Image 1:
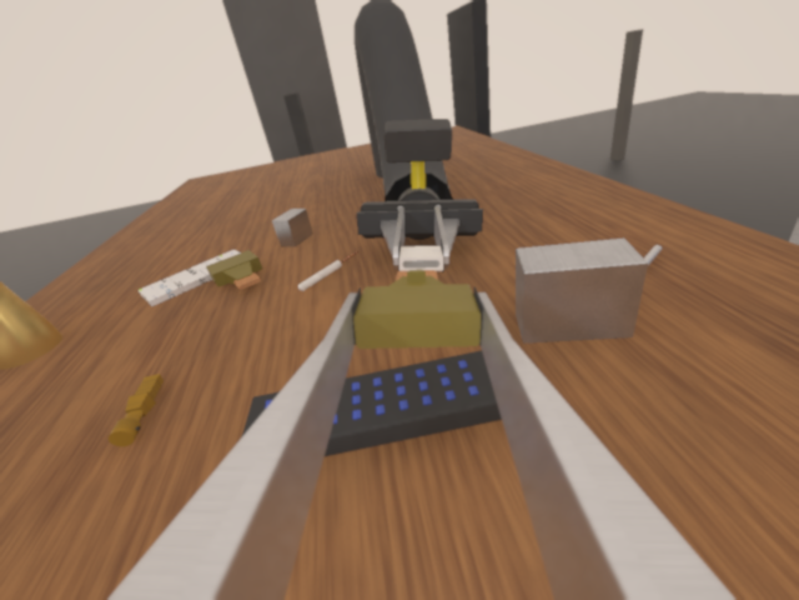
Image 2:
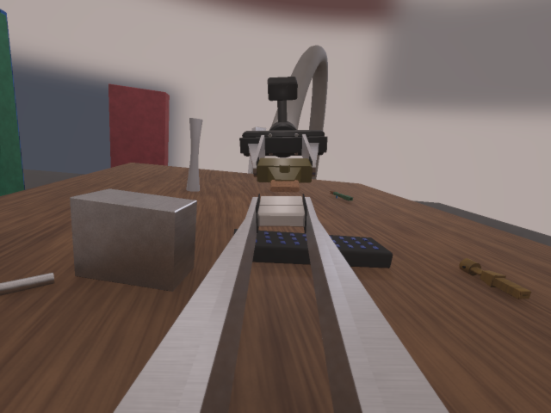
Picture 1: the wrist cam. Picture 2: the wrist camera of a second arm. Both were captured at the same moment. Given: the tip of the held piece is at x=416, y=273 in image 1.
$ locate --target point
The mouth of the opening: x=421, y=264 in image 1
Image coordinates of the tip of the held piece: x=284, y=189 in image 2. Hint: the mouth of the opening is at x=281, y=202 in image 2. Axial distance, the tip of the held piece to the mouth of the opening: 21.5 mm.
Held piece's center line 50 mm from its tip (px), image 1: x=417, y=311
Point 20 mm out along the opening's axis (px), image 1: x=421, y=274
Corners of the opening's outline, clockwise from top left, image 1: x=402, y=260, x=439, y=259, x=439, y=267, x=402, y=268
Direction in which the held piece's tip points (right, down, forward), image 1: [0.04, -0.38, 0.93]
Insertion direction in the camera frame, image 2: [-0.02, 0.39, -0.92]
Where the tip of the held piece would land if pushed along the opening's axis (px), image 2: x=285, y=200
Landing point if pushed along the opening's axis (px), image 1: x=416, y=262
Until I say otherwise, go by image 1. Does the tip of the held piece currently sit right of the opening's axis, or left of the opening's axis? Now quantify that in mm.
Left, 3 mm
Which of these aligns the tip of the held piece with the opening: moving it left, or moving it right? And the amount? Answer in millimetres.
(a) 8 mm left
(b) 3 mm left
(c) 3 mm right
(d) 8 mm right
c
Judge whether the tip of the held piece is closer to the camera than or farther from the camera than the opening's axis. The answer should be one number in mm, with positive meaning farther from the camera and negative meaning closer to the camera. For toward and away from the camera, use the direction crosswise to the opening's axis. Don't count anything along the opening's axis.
-1
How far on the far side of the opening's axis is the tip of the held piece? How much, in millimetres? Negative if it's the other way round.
-1
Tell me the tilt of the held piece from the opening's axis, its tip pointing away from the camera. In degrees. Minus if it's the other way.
0
